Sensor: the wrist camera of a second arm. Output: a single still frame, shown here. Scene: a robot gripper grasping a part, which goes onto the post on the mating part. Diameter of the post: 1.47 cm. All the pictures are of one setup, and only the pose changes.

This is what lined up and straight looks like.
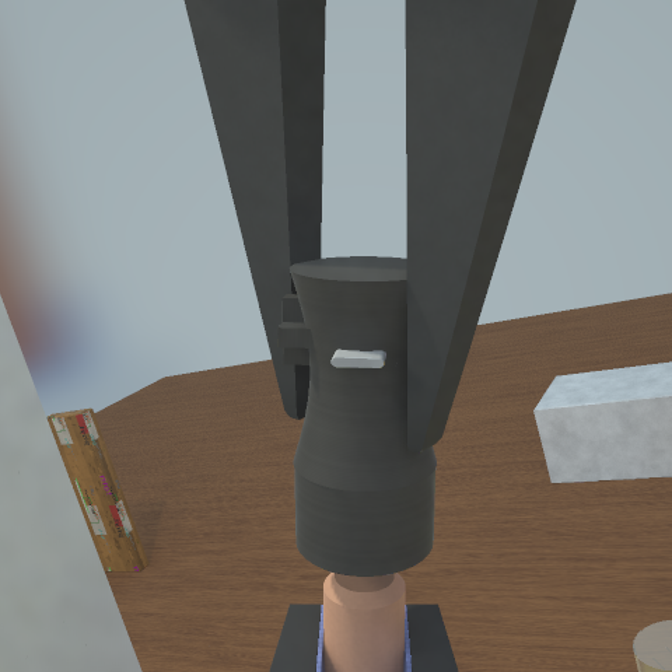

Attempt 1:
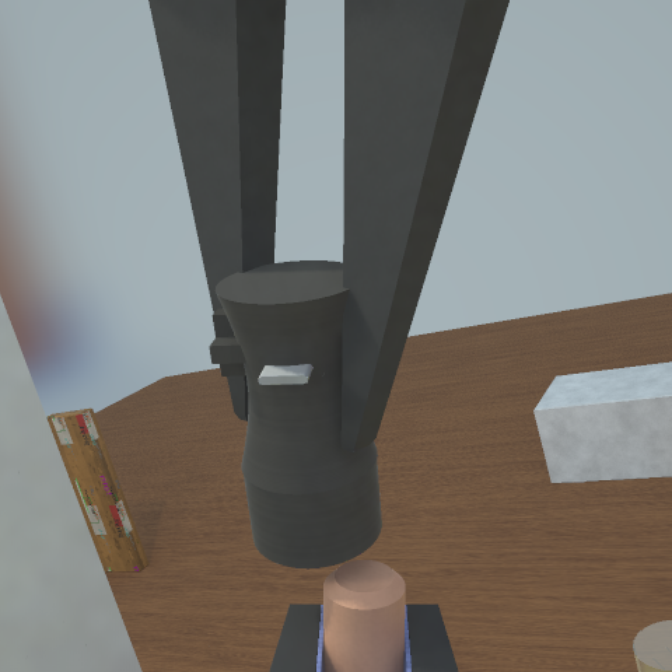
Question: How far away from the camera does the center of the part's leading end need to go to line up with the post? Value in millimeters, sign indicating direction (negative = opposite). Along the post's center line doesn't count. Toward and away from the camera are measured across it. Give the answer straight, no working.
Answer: -8.4

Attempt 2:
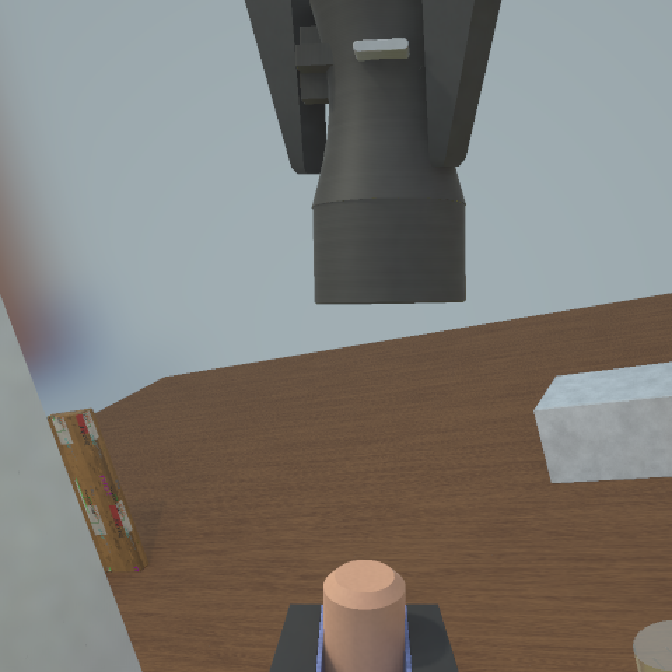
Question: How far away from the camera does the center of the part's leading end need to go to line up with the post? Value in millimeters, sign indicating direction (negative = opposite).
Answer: 1.7
